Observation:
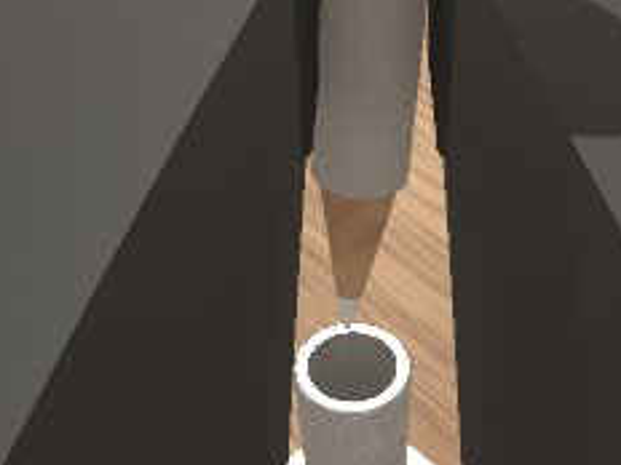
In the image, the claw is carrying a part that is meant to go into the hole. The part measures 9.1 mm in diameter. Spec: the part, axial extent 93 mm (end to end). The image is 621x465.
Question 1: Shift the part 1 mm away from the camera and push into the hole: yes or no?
No. Swing the part's rear end 5.1° left and 10.3° towards the camera, pivoting on its leading end. Then make that move, and guide it straight in.
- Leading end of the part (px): [346, 326]
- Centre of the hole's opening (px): [352, 366]
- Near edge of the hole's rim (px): [353, 402]
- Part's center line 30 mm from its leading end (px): [369, 62]
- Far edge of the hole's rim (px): [351, 331]
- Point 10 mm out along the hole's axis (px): [350, 309]
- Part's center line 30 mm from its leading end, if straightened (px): [339, 91]
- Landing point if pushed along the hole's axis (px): [348, 375]
